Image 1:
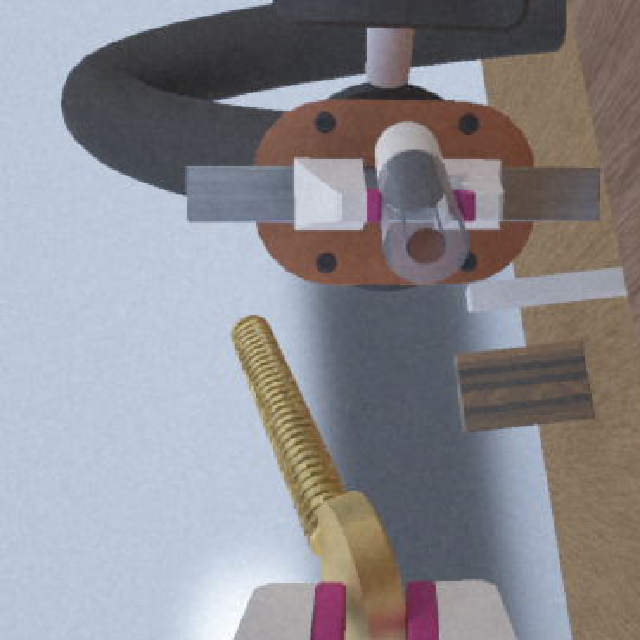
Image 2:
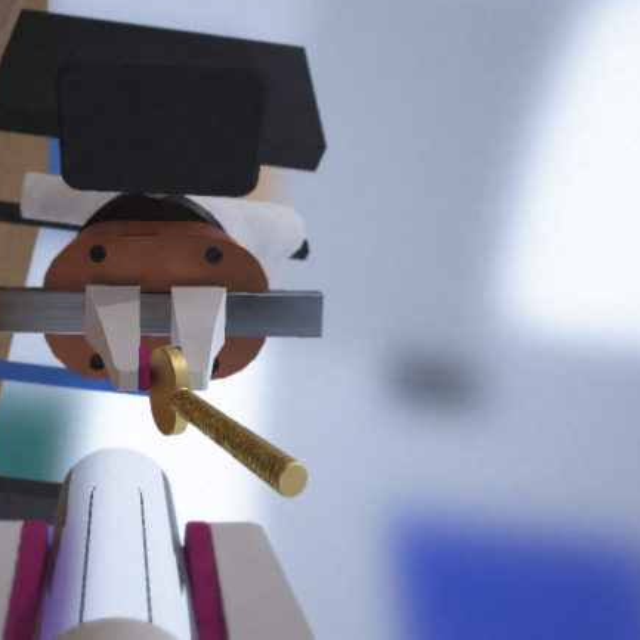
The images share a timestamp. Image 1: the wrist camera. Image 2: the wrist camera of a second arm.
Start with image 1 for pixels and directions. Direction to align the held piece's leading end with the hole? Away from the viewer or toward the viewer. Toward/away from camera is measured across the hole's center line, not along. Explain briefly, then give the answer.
Image 1: tip at (249, 330), hole at (426, 246)
Image 2: tip at (293, 481), hole at (116, 501)
Let g be the gap along the axis, d the offset away from image 1's camera, and s the offset to the right in image 1
s ≈ -23.0 mm
In image 1 it looks 5.8 mm out along the axis: 0.47 g + 0.85 d + 0.22 s = 5.8
In image 2 it looks 2.4 mm out along the axis: 0.5 g - 0.86 d - 0.03 s = 2.4
Solving: g = 13.0 mm, d = 5.6 mm
Answer: Toward
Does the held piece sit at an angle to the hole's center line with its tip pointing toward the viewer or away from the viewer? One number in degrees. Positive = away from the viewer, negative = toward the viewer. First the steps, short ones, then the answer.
If it were straight, the held piece would be seen about 35° from end-on
It's seen about 37° from end-on
Its back end leans 37 - 35 = 2° away from the viewer, so its tip points toward the viewer
Answer: -2
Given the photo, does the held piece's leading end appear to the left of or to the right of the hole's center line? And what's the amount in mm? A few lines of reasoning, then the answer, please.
Tip at (249, 330), hole at (426, 246)
Gap along the axis ≈ 13.2 mm
Pushed straight in, it lands at (262, 277)
Its miss has a component of 163.5 px to the left
Scale that way ≈ 7.1 px/mm
Offset = 163.5 / 7.1 = 23.0 mm
Answer: 23.0 mm left
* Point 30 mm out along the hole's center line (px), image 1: (454, 381)
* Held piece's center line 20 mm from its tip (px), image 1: (295, 439)
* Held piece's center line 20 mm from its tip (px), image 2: (216, 425)
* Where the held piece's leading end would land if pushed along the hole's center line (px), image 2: (329, 543)
